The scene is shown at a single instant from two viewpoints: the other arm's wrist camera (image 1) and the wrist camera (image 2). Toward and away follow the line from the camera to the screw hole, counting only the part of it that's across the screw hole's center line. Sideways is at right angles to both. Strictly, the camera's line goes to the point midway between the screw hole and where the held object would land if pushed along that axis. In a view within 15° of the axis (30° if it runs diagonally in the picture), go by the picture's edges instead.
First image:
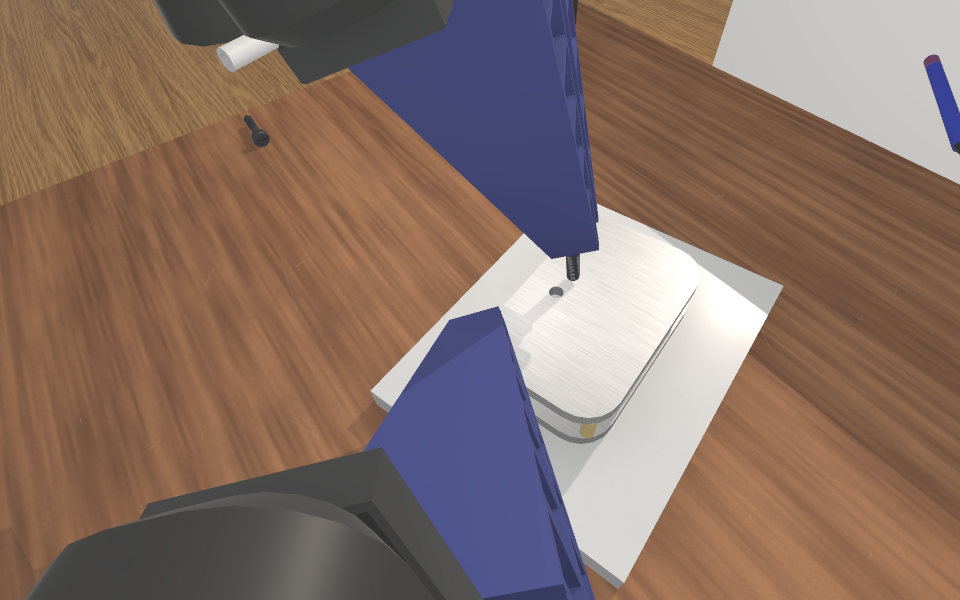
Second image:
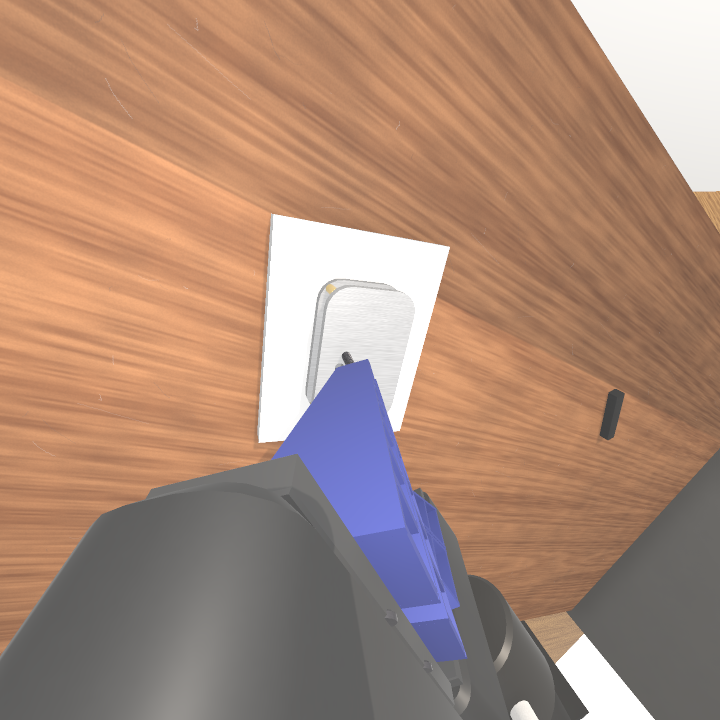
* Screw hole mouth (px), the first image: (556, 292)
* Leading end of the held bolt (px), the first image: (573, 276)
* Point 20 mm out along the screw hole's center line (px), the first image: (560, 255)
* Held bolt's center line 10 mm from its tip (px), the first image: (572, 258)
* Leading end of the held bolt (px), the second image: (345, 355)
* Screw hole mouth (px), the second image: (339, 367)
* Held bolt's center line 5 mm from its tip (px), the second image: (348, 359)
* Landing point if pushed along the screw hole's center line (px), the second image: (344, 353)
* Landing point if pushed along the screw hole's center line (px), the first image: (572, 279)

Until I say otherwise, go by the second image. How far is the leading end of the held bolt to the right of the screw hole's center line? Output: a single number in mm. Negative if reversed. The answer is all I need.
6.9

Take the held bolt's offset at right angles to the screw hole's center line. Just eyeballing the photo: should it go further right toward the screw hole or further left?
It should go further left.

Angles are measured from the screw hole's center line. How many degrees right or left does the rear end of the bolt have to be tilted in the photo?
6.1° right.

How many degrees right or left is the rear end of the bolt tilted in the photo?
6.1° left.

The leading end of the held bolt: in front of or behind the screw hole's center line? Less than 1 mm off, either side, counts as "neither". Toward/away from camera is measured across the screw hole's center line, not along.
In front

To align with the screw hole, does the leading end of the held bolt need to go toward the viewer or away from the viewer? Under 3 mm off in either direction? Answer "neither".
Away
